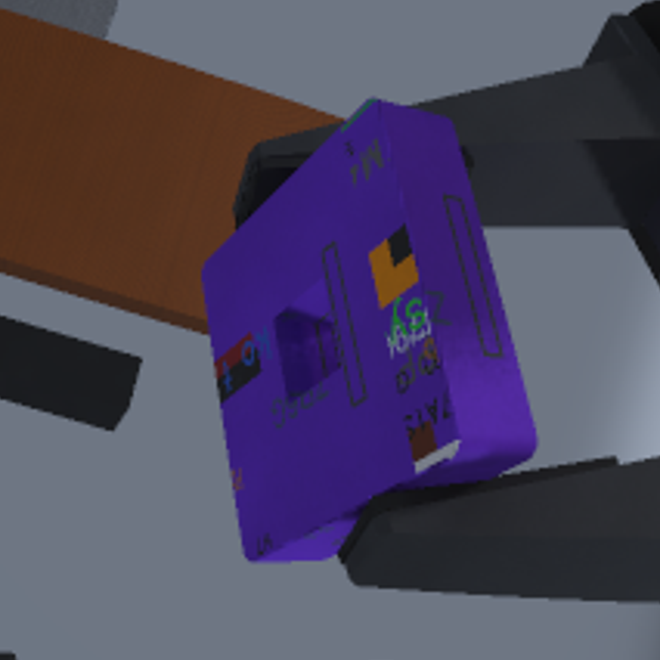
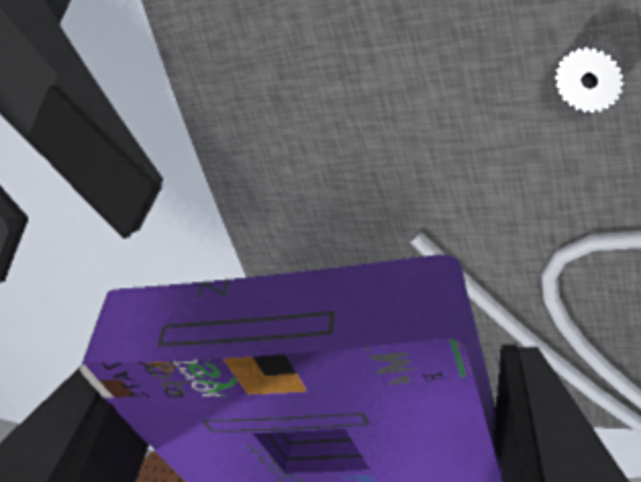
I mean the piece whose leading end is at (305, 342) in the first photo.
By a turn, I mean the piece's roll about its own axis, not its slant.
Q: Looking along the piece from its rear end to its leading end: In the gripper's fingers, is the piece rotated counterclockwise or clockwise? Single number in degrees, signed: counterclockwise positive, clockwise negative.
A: +11.4
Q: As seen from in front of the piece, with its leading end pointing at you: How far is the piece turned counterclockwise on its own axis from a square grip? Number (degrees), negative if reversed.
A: -11.4
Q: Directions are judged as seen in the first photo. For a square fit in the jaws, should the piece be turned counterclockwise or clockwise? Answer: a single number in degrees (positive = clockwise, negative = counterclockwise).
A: -11.4
